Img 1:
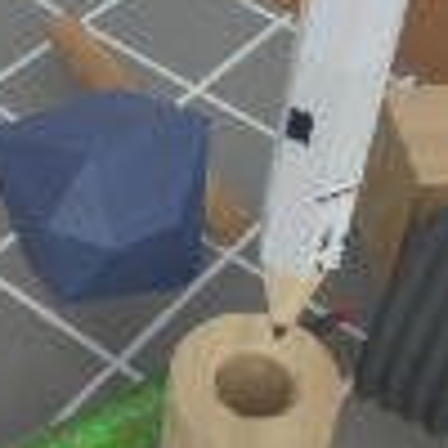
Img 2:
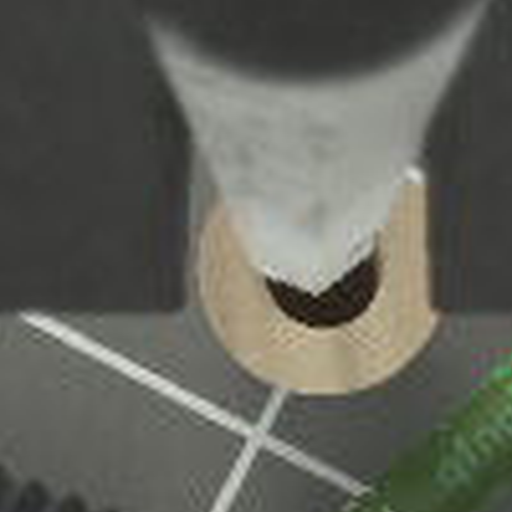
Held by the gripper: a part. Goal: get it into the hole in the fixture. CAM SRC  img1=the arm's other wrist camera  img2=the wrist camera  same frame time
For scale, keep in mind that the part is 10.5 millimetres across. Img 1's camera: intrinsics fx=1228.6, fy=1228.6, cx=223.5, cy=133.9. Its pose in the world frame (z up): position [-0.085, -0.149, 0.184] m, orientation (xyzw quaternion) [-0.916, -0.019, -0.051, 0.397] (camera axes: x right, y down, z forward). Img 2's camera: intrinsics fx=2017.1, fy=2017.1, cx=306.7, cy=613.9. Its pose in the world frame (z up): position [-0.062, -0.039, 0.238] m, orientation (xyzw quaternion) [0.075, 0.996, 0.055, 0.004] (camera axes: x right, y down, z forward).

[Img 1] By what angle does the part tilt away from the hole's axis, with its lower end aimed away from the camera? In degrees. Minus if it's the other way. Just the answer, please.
0

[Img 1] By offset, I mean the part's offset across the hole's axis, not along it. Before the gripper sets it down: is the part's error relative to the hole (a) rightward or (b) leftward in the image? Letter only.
a

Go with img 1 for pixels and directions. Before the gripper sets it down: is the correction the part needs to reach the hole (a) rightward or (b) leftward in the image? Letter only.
b

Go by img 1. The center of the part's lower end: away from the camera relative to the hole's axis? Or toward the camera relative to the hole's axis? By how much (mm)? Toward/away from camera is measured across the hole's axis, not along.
1.3 mm toward

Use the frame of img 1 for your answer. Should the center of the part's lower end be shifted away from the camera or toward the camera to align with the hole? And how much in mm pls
1.3 mm away

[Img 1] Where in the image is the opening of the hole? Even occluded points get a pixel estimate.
[255, 381]

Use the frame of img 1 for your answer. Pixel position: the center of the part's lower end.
[277, 337]

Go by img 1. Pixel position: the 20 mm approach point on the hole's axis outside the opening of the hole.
[276, 286]

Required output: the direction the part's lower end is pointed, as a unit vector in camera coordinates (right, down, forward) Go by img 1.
[-0.11, 0.73, 0.68]

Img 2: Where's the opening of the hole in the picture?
[323, 268]

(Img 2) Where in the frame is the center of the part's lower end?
[307, 244]

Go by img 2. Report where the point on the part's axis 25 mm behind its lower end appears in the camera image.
[307, 220]

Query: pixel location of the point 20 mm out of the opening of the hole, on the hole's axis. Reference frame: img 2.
[325, 254]

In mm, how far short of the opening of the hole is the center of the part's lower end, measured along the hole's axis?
12.0 mm

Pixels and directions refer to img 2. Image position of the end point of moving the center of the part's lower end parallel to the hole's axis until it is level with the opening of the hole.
[307, 253]

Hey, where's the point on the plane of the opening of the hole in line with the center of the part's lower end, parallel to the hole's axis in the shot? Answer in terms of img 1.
[265, 391]

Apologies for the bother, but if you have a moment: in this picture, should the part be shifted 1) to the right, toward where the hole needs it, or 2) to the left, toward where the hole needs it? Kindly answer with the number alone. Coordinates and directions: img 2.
1

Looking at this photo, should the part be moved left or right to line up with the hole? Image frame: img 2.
It should be moved right.

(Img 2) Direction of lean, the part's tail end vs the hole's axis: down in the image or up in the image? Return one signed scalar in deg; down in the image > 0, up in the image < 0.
0

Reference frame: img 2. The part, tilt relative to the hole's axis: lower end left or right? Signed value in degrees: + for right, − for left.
0
